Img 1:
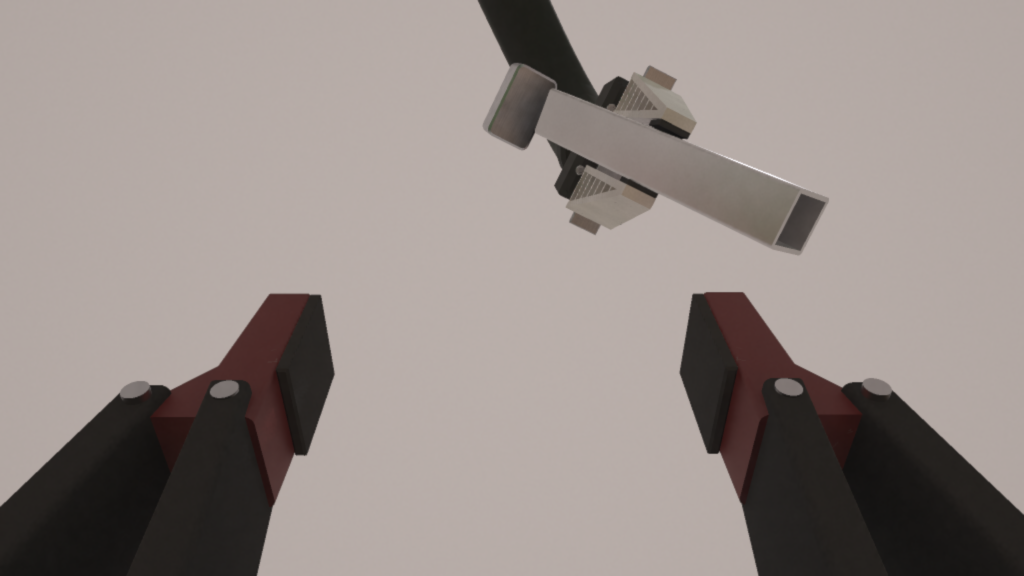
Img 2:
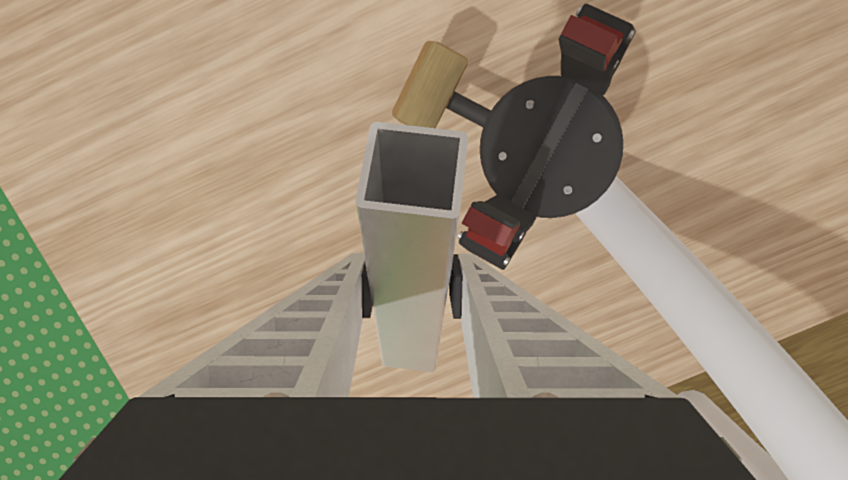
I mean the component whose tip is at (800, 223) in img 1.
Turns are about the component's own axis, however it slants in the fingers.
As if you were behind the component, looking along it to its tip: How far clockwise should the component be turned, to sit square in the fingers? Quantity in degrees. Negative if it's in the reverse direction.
-7
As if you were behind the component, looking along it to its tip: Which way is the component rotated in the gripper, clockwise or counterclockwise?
Clockwise
